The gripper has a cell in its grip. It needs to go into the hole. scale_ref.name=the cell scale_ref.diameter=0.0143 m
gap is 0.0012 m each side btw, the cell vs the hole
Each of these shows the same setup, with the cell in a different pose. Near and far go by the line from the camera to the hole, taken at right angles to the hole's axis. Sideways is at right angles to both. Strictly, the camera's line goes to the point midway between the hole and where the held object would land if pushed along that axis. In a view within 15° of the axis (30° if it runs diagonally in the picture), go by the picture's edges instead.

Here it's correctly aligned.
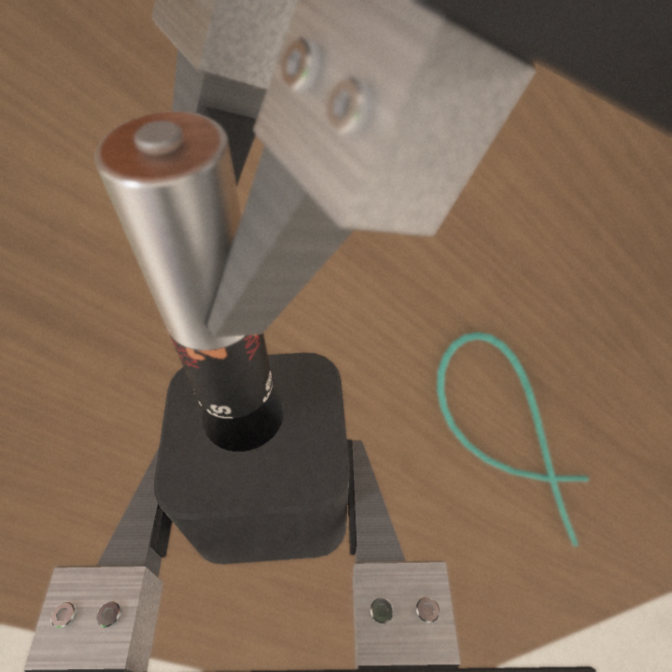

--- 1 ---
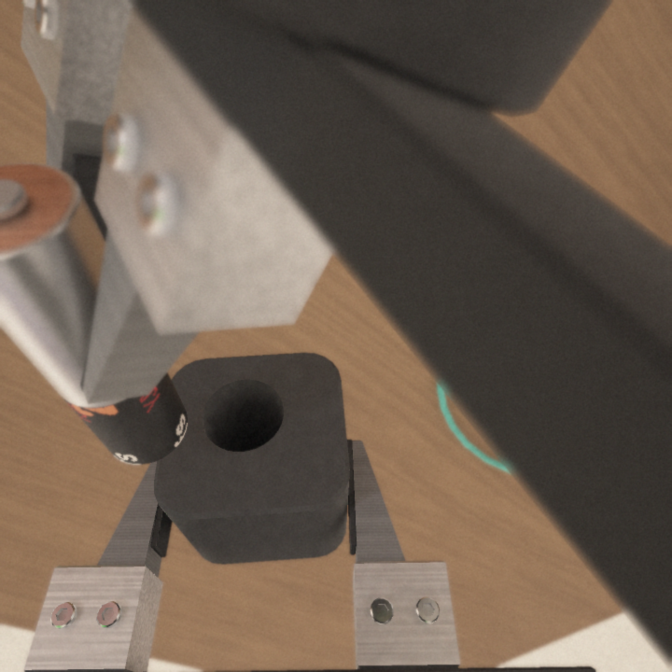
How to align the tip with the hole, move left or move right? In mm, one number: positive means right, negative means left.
16.9
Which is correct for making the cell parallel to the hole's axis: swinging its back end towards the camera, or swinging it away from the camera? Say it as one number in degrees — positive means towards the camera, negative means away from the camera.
-2
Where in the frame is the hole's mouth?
x=243, y=414
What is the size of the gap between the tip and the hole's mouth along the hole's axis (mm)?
11.2 mm

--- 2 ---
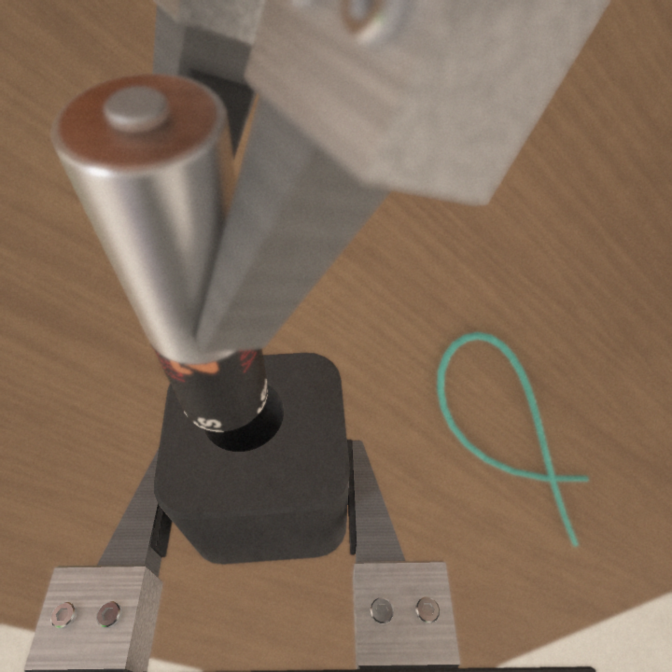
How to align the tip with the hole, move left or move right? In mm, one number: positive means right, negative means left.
1.9
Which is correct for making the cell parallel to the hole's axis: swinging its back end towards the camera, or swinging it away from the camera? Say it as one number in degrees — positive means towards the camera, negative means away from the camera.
-4
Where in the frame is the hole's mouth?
x=243, y=414
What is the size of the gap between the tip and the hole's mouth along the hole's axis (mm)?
19.8 mm

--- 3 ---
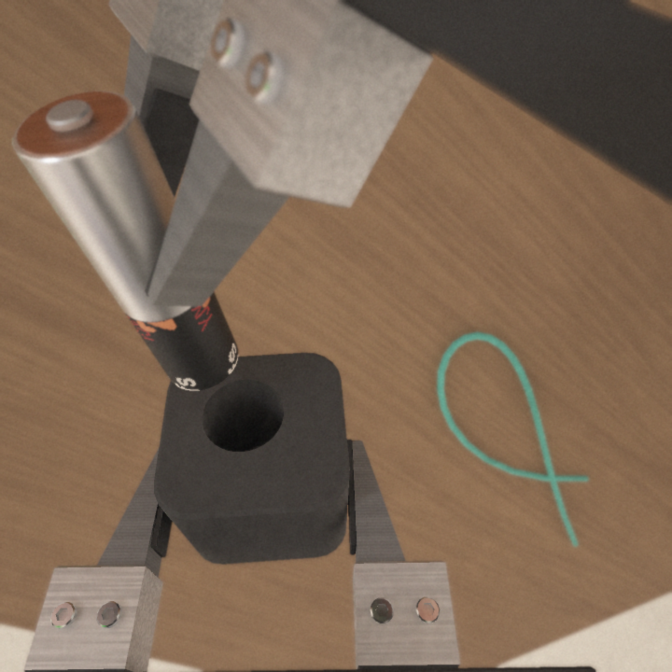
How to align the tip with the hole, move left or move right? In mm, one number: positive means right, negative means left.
4.0
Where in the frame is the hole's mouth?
x=243, y=414
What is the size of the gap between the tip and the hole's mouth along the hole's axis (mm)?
11.1 mm

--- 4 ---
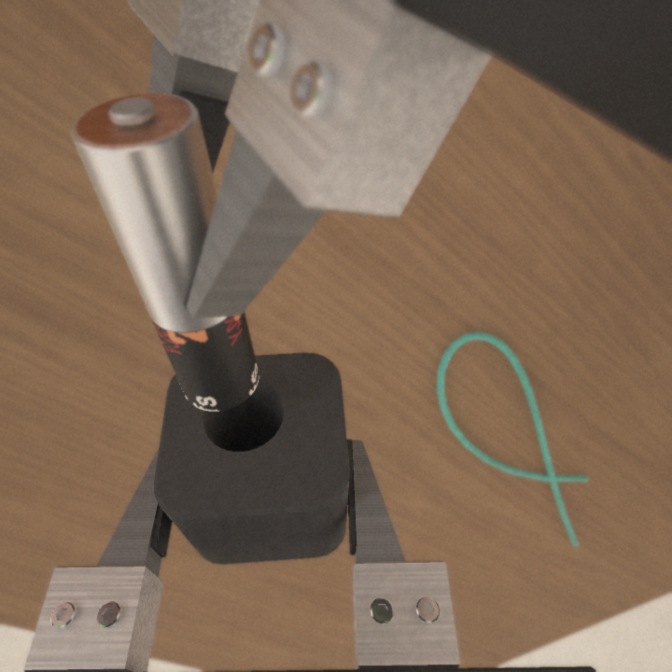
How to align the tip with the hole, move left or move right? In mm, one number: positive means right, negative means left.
2.0
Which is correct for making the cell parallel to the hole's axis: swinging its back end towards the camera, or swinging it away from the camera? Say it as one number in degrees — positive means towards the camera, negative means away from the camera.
5
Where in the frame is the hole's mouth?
x=243, y=414
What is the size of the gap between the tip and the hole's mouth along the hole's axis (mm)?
11.6 mm

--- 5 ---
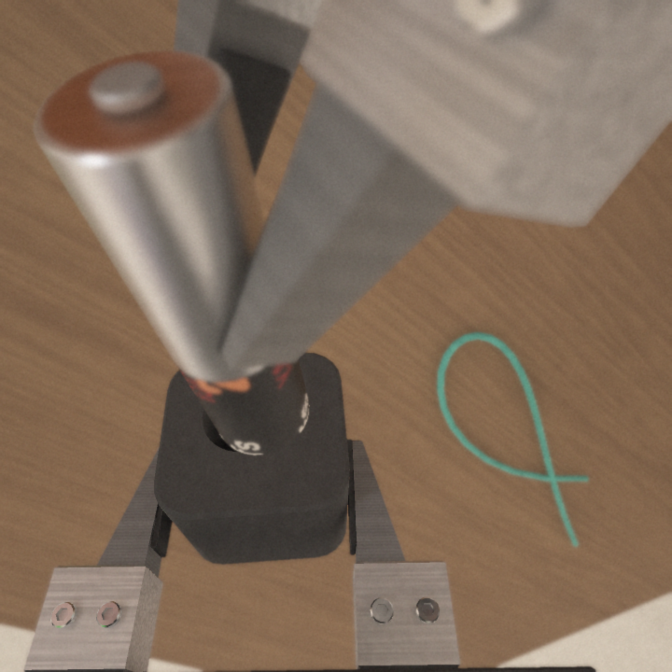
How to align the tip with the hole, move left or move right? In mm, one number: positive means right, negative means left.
-3.4
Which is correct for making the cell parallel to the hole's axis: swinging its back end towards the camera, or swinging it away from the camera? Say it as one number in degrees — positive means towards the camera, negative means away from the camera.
-1
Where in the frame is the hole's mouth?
x=243, y=414
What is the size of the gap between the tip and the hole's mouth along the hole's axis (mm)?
23.9 mm

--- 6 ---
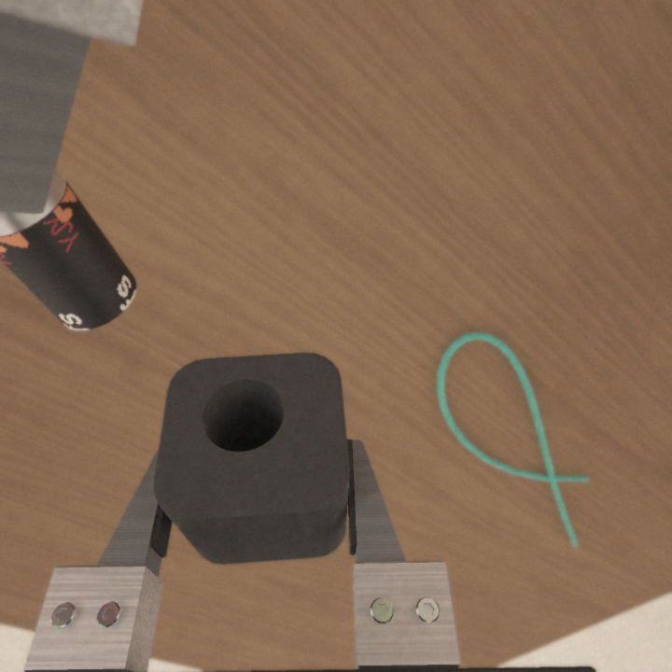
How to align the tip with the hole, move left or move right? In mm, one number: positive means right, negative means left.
15.5
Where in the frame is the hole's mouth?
x=243, y=414
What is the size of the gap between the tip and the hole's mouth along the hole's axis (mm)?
25.7 mm

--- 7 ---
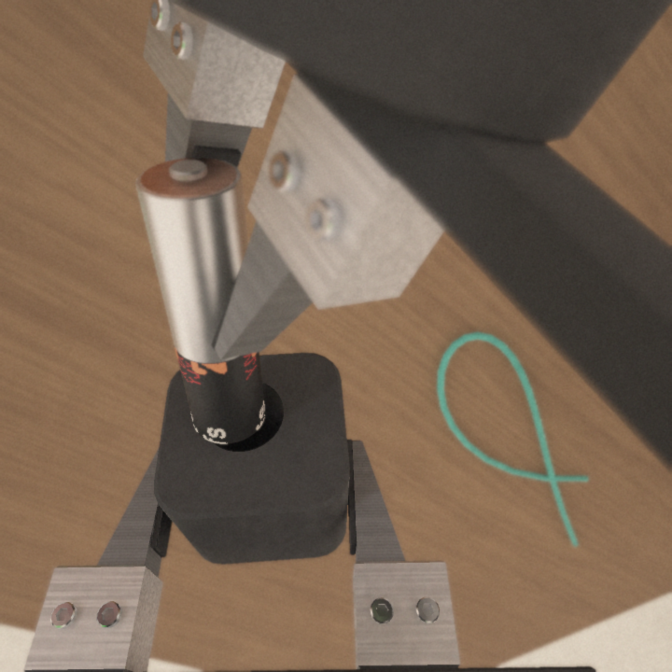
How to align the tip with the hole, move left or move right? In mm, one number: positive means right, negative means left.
2.7
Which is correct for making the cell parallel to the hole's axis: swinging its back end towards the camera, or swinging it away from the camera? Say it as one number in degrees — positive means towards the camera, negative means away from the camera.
11
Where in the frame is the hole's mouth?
x=243, y=414
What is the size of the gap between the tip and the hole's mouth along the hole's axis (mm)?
1.6 mm
